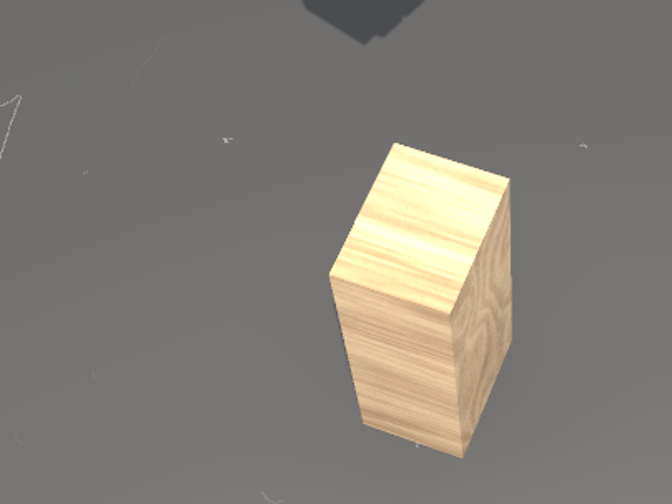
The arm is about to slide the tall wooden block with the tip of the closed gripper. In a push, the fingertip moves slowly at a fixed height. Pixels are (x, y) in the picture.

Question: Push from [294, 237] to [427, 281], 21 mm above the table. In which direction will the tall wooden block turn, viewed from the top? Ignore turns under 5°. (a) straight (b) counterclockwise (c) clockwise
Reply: c
